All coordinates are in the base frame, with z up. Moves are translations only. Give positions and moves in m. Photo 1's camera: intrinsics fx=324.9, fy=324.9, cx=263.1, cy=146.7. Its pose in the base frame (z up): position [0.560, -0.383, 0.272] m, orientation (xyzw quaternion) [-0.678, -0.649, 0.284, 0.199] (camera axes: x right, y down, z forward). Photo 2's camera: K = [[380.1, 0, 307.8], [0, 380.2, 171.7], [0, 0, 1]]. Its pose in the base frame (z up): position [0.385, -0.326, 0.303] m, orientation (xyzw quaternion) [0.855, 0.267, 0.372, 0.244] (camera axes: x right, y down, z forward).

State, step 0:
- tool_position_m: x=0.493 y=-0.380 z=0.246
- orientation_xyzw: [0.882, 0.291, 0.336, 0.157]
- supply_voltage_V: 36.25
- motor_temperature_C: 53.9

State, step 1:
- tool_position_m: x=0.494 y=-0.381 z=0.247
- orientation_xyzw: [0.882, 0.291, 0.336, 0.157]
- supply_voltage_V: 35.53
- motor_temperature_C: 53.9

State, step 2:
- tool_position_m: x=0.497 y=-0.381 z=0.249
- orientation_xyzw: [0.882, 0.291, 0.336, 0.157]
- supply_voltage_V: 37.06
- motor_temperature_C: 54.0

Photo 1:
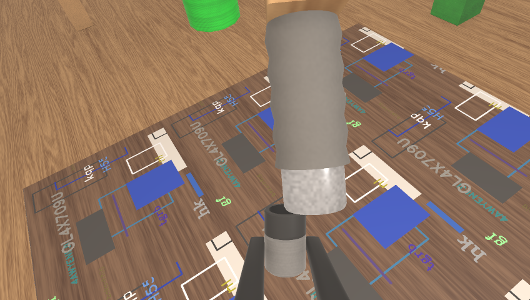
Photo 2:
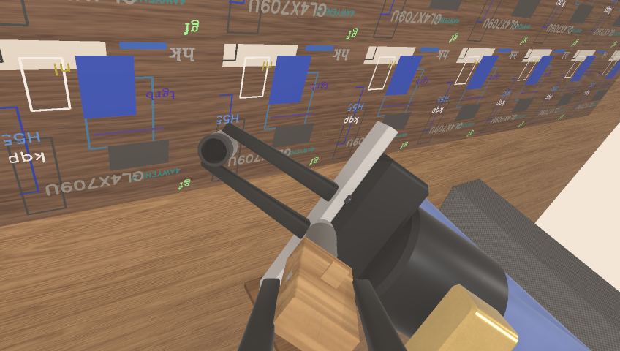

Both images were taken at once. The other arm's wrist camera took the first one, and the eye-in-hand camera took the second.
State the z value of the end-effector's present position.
0.249
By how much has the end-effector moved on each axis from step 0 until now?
x=0.004 y=-0.001 z=0.003
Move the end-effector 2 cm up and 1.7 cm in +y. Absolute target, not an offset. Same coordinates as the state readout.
x=0.497 y=-0.364 z=0.269
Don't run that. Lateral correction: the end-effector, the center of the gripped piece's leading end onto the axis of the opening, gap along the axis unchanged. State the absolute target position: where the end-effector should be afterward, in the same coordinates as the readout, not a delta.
x=0.452 y=-0.388 z=0.207
